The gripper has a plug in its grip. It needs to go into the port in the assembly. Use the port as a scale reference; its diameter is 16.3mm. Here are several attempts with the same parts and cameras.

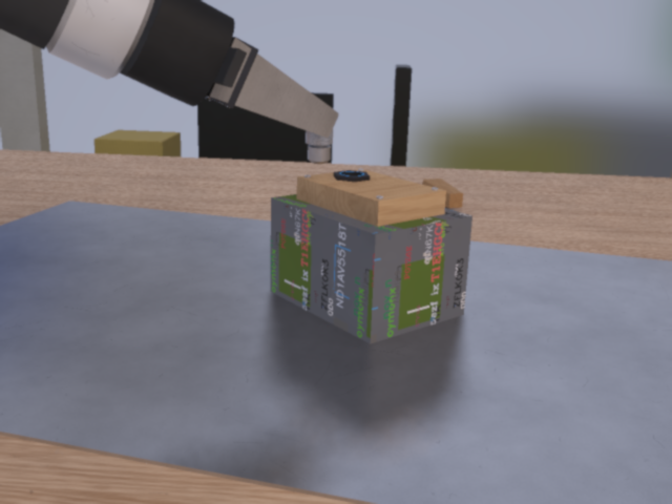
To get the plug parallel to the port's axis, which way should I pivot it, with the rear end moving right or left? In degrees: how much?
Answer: 0.1° right

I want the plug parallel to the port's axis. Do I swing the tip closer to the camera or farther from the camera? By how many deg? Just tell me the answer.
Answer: 4.1° closer

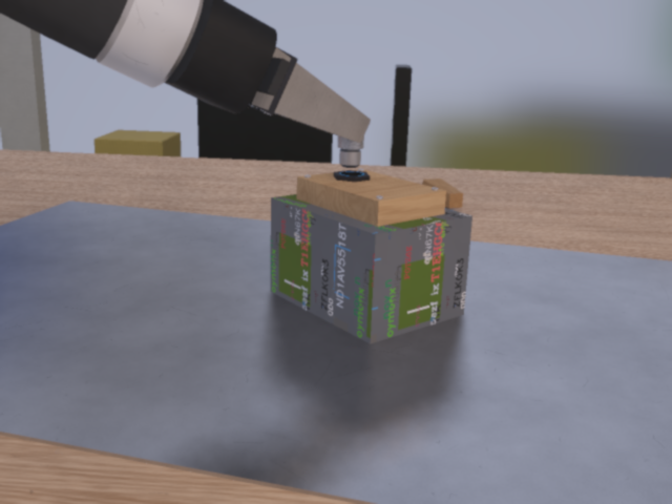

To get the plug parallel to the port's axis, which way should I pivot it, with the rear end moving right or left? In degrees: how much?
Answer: 0.0°

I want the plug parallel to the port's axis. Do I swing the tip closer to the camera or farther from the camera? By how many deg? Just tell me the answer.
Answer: 0.0°
